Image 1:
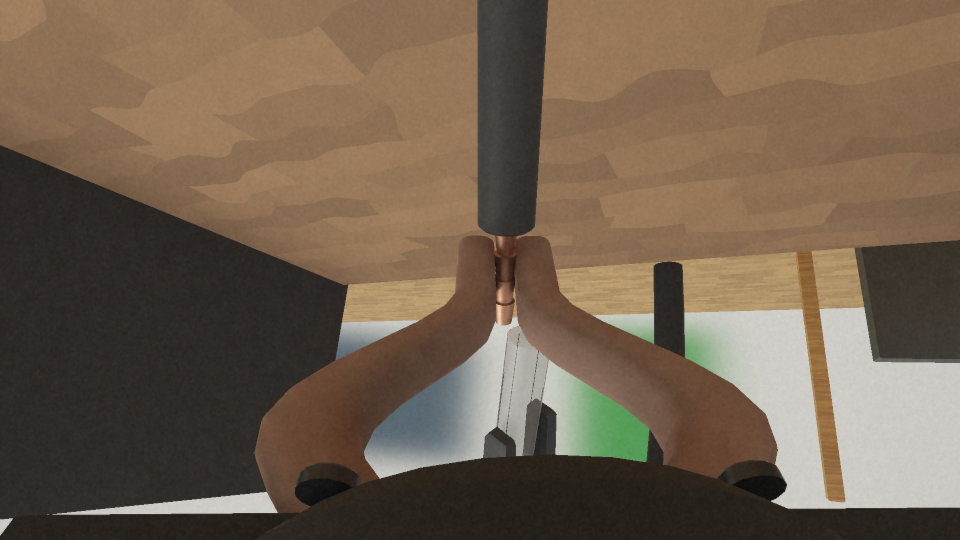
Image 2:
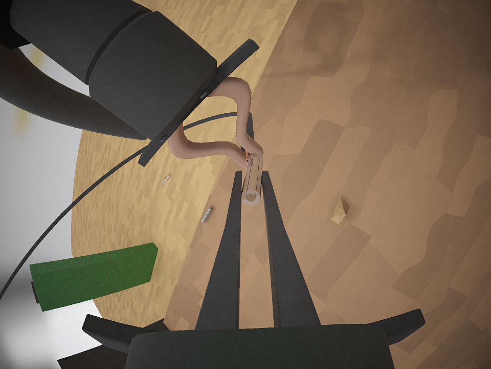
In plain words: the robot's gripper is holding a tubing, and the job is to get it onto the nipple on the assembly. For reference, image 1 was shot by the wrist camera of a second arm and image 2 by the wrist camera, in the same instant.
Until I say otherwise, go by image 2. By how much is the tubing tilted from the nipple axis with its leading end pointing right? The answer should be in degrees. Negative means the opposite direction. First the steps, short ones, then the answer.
Leading end at (255, 159)
30 mm back along its center line: (252, 186)
If it were straight, that would be at (258, 186)
The difference has a component of 5.9 px left
At about 1.9 px/mm, that's 5.9 / 1.9 = 3.1 mm
Its back end leans asin(3.1 / 30) = 6° that way, so its leading end points right
Final answer: 6

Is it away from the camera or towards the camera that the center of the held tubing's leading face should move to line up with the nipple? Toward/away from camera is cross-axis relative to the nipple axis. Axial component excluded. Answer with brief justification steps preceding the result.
Image 2: leading end at (255, 159), nipple at (248, 161)
Image 1: leading end at (529, 335), nipple at (503, 320)
Let g be the gap along the axis, d the offset away from image 2's camera, and s the offset to the right in image 2
s ≈ 5.1 mm
In image 2 it looks -0.7 mm out along the axis: 0.47 g + 0.88 d - 0.03 s = -0.7
In image 1 it looks 3.1 mm out along the axis: 0.83 g - 0.4 d - 0.38 s = 3.1
Solving: g = 4.6 mm, d = -3.1 mm
Final answer: Away
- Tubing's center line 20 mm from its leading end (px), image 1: (519, 409)
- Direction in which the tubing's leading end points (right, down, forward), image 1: [0.09, -0.91, -0.40]
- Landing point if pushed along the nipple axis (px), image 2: (255, 156)
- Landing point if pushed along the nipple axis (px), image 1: (530, 318)

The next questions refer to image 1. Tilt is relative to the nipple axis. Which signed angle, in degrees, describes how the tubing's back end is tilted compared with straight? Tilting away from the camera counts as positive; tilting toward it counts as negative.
-4°
